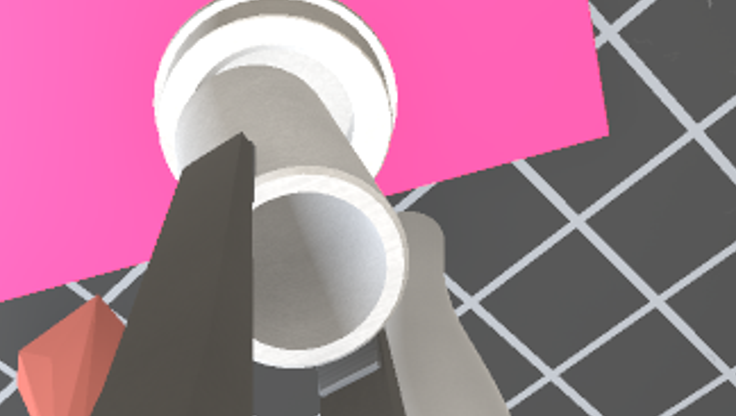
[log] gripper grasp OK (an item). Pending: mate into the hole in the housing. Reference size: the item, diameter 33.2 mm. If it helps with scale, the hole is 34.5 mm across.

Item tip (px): (254, 144)
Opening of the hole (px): (275, 129)
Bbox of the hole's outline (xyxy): [195, 53, 354, 199]
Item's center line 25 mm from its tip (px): (268, 181)
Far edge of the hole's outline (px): (273, 199)
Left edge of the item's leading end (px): (174, 145)
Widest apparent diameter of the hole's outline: 159 px
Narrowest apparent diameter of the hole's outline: 145 px
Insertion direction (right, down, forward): [0.00, -0.55, 0.83]
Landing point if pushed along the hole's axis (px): (254, 125)

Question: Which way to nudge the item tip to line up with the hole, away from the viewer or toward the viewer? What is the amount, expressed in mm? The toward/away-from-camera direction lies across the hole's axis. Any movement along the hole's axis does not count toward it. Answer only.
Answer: 1 mm away

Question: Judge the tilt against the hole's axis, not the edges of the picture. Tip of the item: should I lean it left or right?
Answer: Right.

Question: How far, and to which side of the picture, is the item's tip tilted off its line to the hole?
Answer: 7° to the left

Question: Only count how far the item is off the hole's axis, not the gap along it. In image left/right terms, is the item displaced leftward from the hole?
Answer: Yes

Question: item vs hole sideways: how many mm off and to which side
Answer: 4 mm, left

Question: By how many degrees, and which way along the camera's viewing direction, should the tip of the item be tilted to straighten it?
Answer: 10° toward the camera

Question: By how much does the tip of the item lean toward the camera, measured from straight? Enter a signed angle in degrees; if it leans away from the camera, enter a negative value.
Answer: -10°
